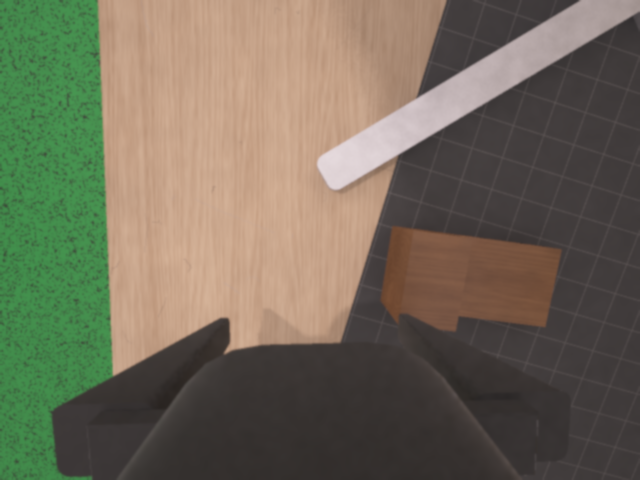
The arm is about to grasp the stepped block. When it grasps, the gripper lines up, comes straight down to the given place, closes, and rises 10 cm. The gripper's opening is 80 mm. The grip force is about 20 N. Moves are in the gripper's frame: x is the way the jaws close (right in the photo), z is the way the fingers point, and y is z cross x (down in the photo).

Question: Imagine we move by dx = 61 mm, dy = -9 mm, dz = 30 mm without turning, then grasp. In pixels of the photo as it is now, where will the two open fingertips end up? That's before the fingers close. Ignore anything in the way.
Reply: (351, 291) and (489, 288)

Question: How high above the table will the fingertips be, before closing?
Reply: 17 mm

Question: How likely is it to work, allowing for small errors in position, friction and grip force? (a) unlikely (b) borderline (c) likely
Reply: c

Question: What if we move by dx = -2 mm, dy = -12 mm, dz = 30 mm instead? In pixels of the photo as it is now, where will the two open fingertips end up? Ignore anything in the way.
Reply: (238, 289) and (380, 286)
